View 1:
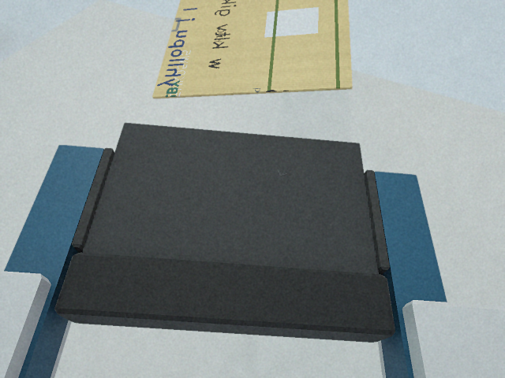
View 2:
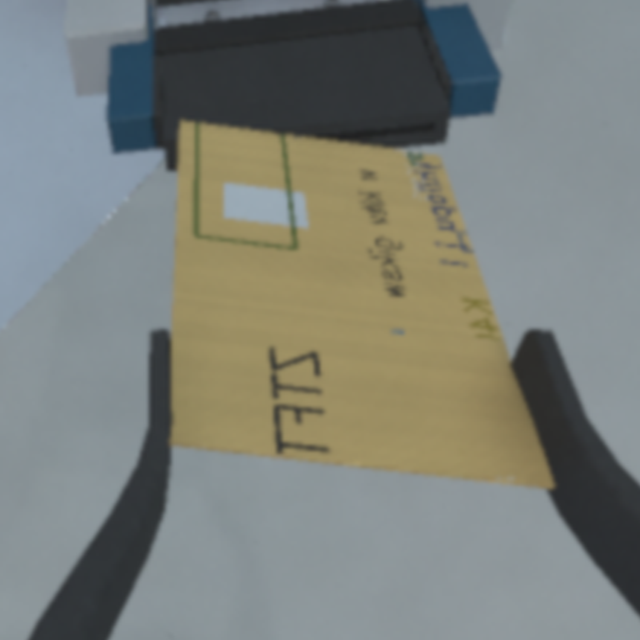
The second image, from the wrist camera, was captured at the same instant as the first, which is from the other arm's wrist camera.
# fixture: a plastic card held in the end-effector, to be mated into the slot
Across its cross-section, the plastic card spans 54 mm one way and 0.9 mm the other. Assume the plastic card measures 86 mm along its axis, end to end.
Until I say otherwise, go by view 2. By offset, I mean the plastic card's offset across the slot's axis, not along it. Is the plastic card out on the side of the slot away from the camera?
No

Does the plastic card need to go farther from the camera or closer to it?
Farther from the camera, by 7.8 mm.

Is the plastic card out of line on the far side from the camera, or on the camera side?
On the camera side, 7.8 mm.

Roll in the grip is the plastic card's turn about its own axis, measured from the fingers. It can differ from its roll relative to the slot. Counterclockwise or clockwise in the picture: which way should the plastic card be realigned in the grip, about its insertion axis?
counterclockwise

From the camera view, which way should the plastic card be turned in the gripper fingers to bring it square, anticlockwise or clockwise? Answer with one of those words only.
anticlockwise

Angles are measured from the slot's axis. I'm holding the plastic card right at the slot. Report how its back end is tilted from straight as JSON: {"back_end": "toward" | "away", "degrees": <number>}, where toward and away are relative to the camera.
{"back_end": "toward", "degrees": 5}

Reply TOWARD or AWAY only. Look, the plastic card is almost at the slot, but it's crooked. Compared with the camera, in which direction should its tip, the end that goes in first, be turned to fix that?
TOWARD

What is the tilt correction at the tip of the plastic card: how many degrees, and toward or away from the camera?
5° toward the camera

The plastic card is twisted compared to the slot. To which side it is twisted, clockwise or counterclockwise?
Clockwise

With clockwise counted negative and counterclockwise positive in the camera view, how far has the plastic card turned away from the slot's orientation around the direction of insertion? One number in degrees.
-14°

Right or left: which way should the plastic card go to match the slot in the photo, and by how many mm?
Left, 1.3 mm

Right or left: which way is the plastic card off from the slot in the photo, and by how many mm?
Right, 1.3 mm

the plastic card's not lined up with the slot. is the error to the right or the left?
to the right
